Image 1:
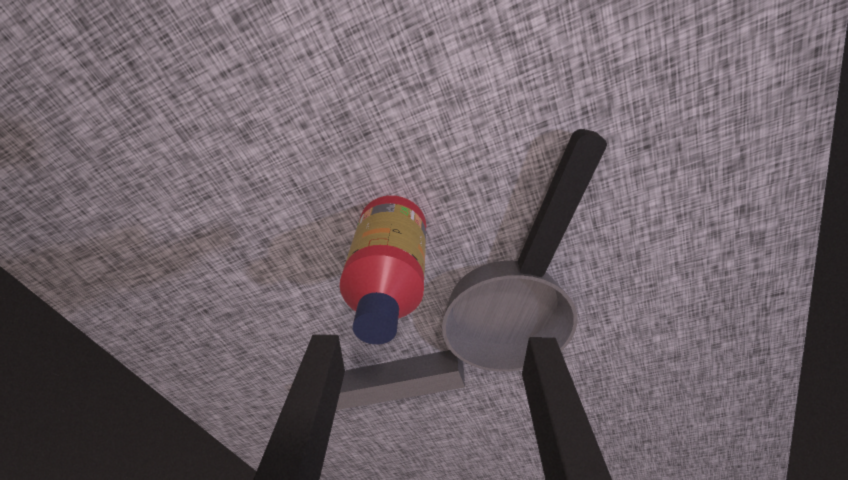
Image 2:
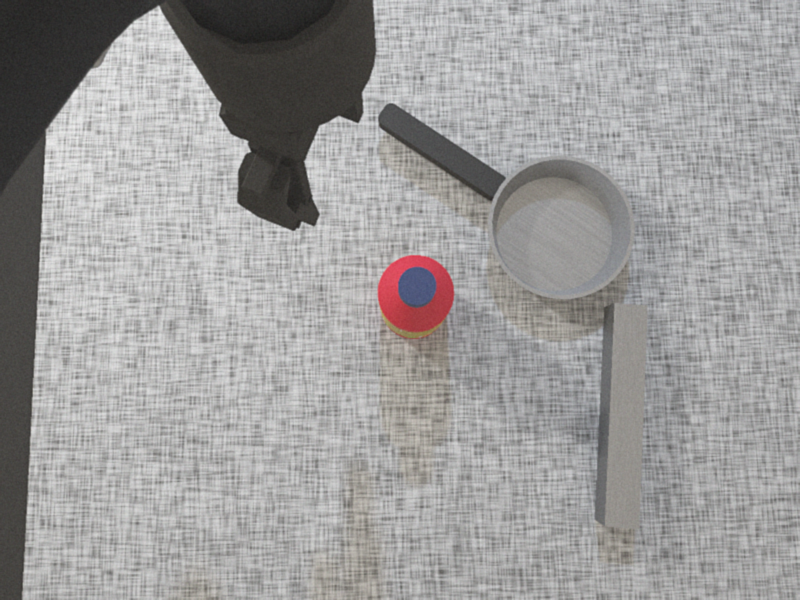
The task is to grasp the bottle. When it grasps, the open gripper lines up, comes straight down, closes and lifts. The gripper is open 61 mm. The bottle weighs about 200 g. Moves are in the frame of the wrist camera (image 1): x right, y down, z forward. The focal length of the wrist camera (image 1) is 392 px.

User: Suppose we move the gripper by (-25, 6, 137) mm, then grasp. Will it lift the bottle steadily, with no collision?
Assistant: Yes

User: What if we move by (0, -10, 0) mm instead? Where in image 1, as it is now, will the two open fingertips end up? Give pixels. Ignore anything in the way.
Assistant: (342, 324) and (525, 327)

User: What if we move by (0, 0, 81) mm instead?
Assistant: (373, 310) and (486, 311)
